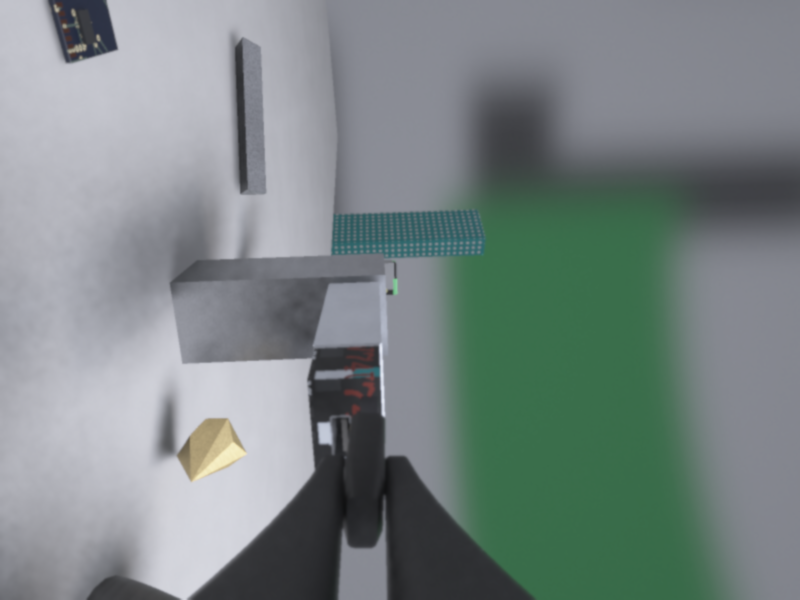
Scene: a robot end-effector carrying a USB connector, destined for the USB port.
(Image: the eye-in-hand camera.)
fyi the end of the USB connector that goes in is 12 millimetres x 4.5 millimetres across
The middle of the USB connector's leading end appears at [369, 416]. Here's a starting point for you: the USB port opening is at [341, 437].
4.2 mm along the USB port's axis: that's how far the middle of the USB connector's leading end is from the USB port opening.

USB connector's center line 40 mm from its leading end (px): [362, 521]
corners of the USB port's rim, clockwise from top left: [331, 417], [349, 416], [351, 456], [334, 457]
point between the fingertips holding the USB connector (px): [365, 467]
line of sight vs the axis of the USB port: 32°
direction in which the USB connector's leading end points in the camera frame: [-0.02, -0.30, 0.95]
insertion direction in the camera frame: [-0.05, -0.31, 0.95]
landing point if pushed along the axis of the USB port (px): [369, 408]
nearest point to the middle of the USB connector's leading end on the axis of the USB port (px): [340, 445]
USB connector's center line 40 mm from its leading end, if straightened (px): [368, 522]
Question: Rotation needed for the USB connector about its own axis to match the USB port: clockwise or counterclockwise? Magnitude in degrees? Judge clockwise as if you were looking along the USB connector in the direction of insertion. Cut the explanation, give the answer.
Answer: counterclockwise, 4°
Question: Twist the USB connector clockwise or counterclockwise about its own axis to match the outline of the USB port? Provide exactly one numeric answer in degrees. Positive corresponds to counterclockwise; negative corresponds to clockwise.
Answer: 4
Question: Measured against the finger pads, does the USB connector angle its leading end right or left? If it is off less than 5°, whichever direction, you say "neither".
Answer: neither
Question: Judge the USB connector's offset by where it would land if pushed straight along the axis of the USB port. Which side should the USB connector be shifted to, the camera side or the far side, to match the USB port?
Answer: The far side, 9 mm.
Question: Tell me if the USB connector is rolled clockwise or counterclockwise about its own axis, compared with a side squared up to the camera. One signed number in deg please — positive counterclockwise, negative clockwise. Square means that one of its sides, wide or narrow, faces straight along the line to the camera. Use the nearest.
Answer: 2
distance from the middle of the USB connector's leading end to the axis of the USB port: 11 mm
